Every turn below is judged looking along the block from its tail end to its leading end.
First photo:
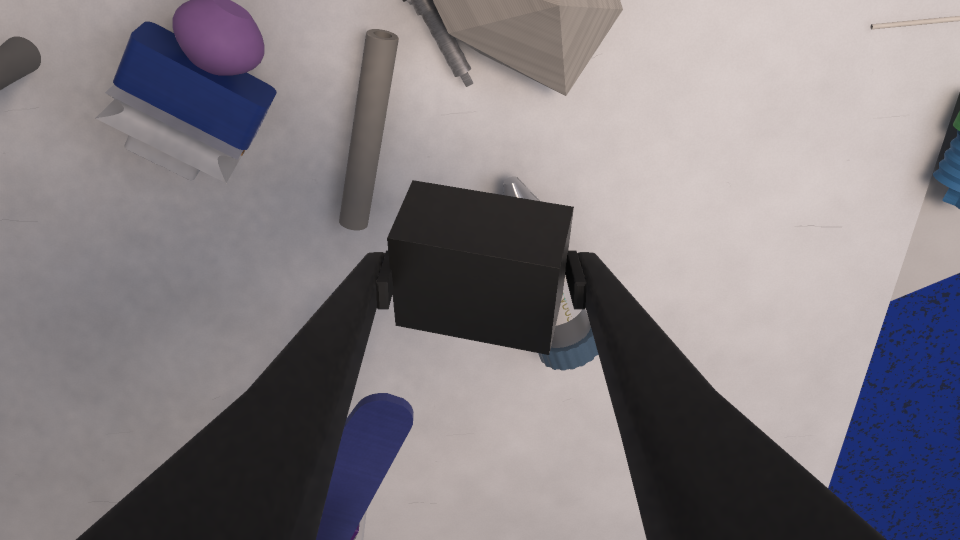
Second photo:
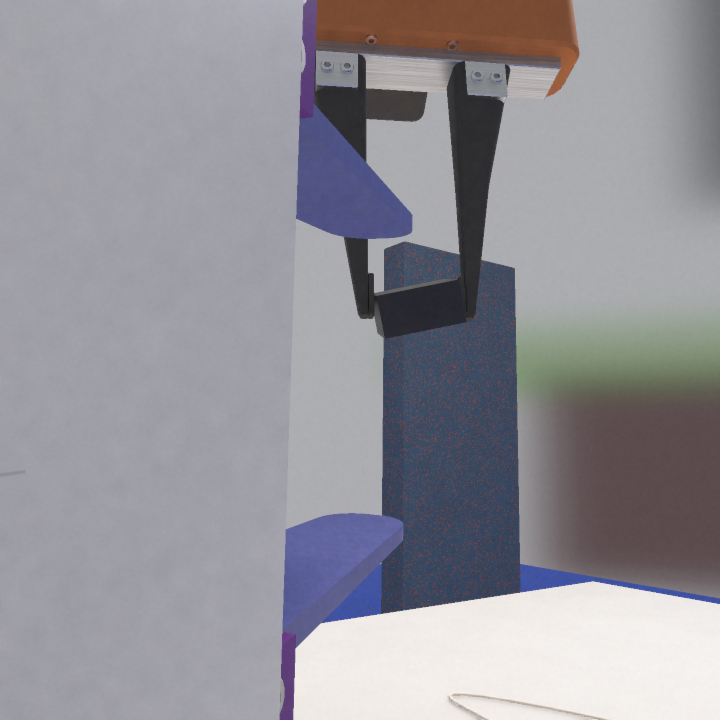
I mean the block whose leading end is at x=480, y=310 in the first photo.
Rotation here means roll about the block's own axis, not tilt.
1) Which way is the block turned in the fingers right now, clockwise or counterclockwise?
Clockwise
